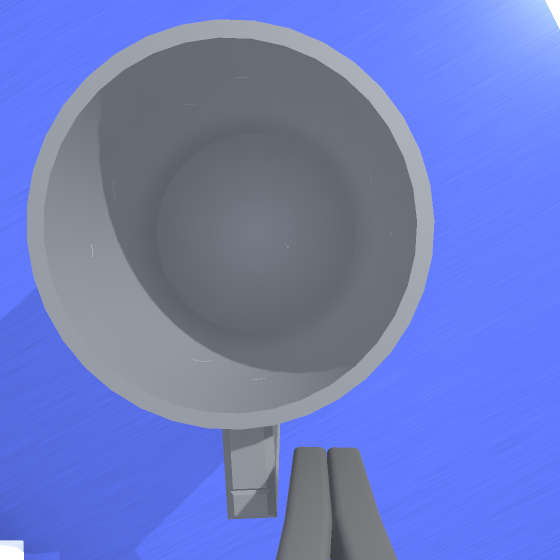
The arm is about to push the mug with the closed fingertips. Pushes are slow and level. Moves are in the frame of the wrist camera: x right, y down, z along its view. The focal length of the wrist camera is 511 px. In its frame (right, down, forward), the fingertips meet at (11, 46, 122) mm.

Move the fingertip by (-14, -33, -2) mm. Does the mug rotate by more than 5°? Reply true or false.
false
